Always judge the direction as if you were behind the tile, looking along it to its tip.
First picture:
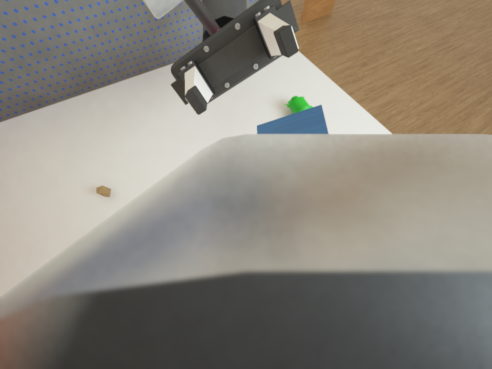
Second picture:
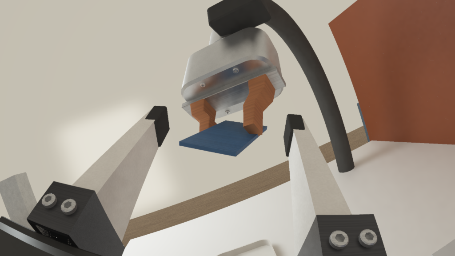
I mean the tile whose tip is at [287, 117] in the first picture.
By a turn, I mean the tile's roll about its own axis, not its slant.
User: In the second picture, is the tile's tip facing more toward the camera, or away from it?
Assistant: toward
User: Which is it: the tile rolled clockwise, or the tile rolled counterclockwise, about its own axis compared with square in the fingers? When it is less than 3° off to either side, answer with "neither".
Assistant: counterclockwise
